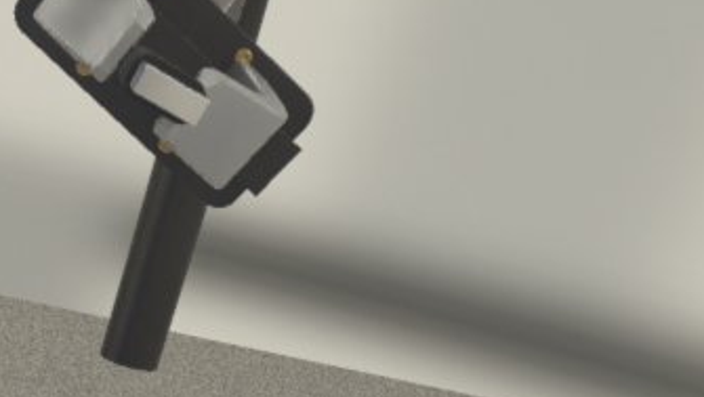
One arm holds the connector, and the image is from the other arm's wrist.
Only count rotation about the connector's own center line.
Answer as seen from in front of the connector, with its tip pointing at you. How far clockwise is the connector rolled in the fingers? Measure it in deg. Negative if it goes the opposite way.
-12
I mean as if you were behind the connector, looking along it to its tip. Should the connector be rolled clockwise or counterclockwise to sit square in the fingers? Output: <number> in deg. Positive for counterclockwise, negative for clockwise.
+12
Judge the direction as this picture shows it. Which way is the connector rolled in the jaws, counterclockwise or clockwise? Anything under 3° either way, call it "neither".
counterclockwise
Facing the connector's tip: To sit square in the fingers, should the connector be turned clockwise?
yes
